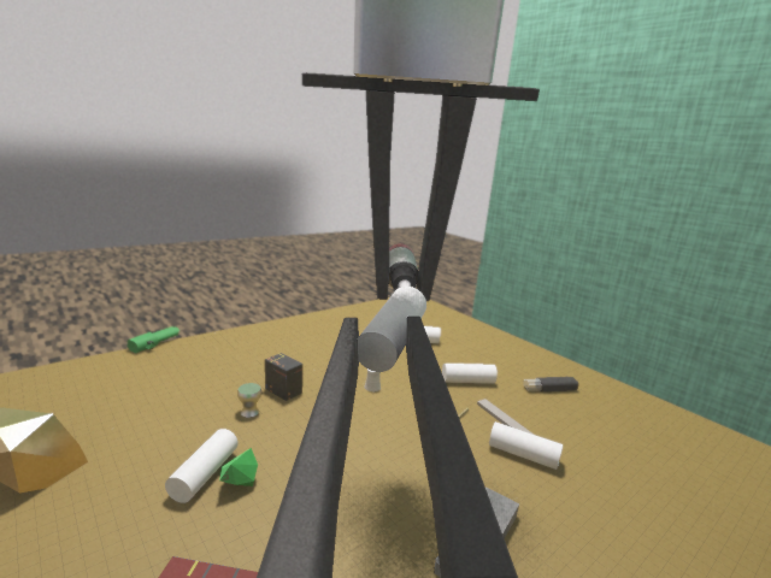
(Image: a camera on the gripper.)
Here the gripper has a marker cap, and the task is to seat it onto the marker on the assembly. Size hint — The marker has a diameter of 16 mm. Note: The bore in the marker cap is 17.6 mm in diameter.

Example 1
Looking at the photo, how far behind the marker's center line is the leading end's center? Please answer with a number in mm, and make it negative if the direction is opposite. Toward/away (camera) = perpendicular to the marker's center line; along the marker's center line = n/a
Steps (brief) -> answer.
Leading end at (408, 303), marker at (405, 292)
Gap along the axis ≈ 22.1 mm
Pushed straight on, it lands at (406, 287)
Its miss has a component of 4.9 px toward the viewer
Scale that way ≈ 1.57 px/mm
Offset = 4.9 / 1.57 = 3.1 mm
=> -3.1
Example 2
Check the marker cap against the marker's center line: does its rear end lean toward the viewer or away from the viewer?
toward
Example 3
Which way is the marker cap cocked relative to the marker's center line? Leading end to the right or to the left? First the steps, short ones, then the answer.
Leading end at (408, 303)
50 mm back along its center line: (378, 348)
If it were straight, that would be at (417, 351)
The difference has a component of 38.3 px to the left
At about 2.29 px/mm, that's 38.3 / 2.29 = 16.7 mm
Its rear end leans asin(16.7 / 50) = 20° that way, so its leading end points to the right
=> right
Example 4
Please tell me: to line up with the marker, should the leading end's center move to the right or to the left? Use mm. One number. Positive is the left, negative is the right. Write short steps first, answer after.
Leading end at (408, 303), marker at (405, 292)
Gap along the axis ≈ 22.1 mm
Pushed straight on, it lands at (406, 287)
Its miss has a component of 1.2 px to the right
Scale that way ≈ 1.71 px/mm
Offset = 1.2 / 1.71 = 0.7 mm
=> 0.7
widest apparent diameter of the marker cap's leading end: 37 px
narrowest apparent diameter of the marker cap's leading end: 32 px
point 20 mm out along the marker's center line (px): (408, 307)
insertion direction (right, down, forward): [-0.03, -0.40, 0.92]
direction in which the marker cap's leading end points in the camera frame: [0.31, -0.38, 0.87]
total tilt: 20°
